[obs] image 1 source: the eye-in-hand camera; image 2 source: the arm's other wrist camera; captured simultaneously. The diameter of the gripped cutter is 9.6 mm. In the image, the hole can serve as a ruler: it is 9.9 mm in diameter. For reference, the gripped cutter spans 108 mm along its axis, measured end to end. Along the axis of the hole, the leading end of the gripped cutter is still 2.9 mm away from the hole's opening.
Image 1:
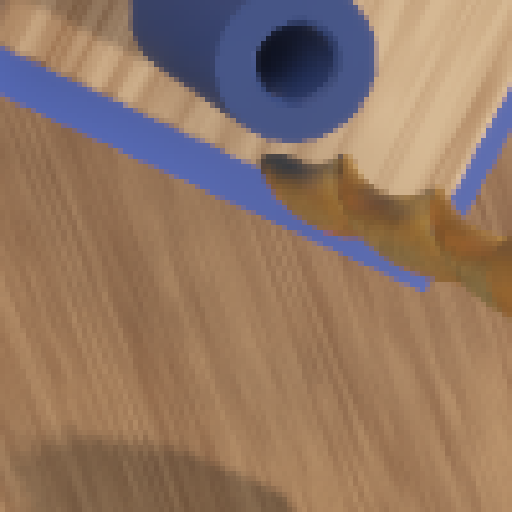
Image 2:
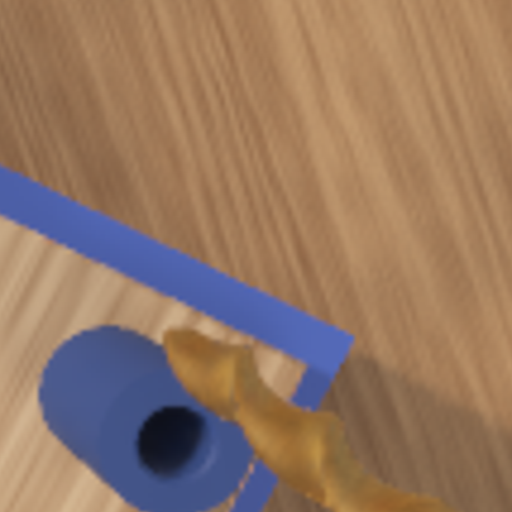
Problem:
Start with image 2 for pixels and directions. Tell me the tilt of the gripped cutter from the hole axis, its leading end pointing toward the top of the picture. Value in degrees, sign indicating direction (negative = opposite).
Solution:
8.1

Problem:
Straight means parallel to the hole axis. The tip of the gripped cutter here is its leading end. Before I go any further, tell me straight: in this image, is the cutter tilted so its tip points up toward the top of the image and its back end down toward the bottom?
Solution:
Yes

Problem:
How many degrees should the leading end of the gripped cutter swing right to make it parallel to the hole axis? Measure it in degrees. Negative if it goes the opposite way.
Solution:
2.6

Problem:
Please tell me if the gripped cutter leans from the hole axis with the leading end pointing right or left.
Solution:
left

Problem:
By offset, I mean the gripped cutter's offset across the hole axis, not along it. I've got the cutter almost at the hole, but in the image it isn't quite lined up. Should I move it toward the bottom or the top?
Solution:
bottom

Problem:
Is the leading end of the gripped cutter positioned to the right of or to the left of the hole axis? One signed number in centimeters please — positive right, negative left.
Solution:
0.09

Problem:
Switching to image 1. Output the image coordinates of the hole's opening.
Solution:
[296, 62]

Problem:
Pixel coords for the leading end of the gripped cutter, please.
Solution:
[294, 175]

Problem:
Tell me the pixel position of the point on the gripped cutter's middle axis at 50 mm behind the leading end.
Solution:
[485, 254]

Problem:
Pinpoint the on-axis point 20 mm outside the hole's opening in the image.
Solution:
[369, 104]

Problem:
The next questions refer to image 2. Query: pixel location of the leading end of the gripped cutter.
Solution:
[194, 347]

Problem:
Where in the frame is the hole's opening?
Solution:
[176, 443]

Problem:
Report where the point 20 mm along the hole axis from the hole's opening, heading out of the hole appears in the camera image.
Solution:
[229, 482]

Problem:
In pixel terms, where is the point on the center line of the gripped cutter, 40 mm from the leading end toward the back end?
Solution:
[329, 464]

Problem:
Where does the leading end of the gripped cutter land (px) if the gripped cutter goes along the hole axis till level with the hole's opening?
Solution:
[187, 343]

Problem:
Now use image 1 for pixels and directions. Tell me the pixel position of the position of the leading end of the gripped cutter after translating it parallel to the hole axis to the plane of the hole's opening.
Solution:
[284, 168]

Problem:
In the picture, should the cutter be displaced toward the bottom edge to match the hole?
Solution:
No

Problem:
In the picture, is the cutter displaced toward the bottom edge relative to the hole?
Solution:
Yes
